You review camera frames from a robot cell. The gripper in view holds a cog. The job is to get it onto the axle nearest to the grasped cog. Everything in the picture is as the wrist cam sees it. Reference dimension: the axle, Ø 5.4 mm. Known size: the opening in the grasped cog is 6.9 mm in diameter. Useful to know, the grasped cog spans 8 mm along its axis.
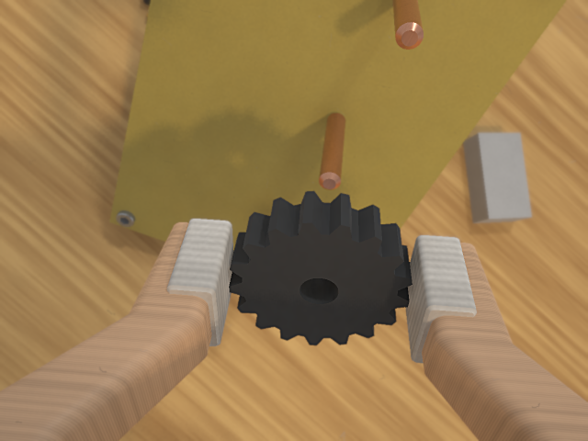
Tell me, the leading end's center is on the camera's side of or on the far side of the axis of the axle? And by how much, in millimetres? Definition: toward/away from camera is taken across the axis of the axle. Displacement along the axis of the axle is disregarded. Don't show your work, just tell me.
Camera's side, 7.0 mm
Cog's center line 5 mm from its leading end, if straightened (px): x=318, y=278
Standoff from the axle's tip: 32.4 mm

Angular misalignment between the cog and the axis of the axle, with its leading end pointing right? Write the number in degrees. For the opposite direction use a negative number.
-2.5
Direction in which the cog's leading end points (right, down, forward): [0.07, -0.66, 0.75]
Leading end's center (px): x=320, y=258
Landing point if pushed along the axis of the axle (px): x=331, y=160
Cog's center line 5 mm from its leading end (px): x=319, y=278
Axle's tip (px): x=329, y=184
